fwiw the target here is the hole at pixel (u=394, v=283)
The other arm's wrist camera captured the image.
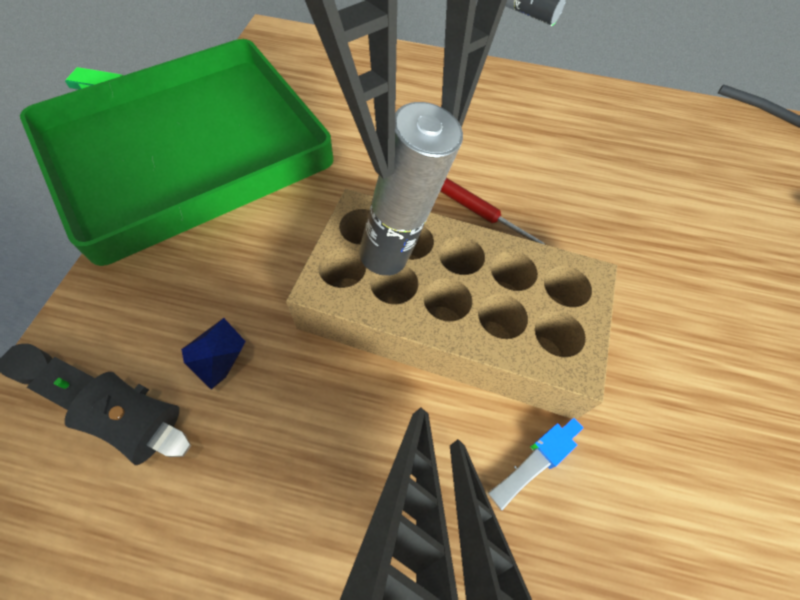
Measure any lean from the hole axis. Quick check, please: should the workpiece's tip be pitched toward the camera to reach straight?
Yes
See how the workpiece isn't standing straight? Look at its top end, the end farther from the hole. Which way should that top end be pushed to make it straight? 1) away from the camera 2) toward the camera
1
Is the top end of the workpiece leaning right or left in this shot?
Right.
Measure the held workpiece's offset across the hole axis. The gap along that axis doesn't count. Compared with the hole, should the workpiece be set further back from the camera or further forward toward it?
Further forward
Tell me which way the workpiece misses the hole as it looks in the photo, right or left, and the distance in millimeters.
Left, 5 millimeters
